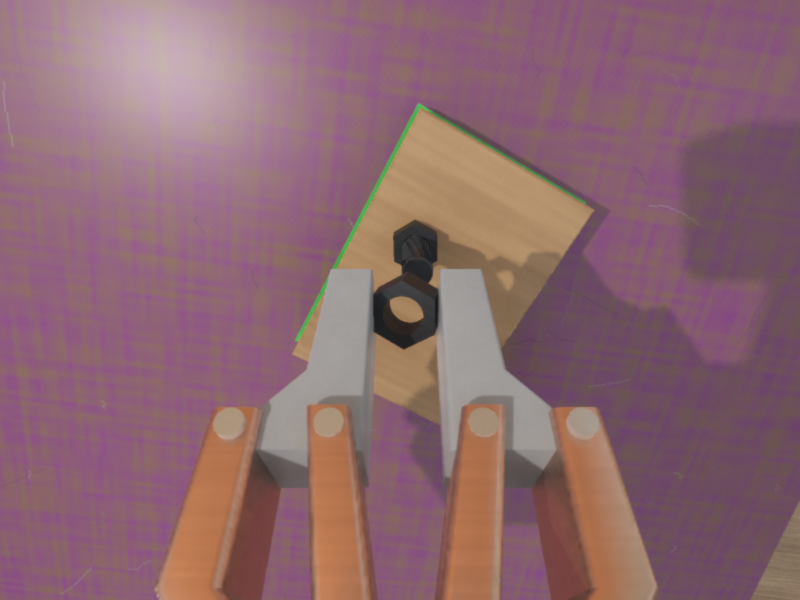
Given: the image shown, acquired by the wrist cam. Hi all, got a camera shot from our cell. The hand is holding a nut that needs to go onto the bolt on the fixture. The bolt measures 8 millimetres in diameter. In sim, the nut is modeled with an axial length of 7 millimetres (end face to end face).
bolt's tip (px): [417, 272]
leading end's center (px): [409, 304]
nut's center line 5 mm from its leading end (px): [404, 312]
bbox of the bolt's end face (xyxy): [401, 257, 433, 287]
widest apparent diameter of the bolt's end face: 32 px
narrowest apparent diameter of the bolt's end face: 30 px
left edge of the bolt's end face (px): [401, 273]
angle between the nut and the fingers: 34 degrees
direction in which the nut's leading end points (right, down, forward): [0.19, -0.33, 0.93]

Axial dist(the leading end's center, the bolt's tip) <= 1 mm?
no
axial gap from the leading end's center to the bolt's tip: 16.5 mm
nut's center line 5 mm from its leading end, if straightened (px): [409, 312]
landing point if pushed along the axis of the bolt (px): [408, 281]
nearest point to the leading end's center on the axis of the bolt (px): [419, 294]

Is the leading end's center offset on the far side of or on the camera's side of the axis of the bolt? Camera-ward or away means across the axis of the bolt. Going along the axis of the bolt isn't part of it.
far side

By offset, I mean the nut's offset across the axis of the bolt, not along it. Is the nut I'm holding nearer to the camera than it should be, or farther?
It's farther than it should be.

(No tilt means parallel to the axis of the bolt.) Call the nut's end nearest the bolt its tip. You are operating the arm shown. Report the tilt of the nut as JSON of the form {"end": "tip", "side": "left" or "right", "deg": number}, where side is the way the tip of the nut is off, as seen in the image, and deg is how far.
{"end": "tip", "side": "right", "deg": 11}

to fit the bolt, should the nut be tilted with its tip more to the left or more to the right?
left

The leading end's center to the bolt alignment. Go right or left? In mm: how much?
2.2 mm right

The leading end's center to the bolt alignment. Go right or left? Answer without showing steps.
right
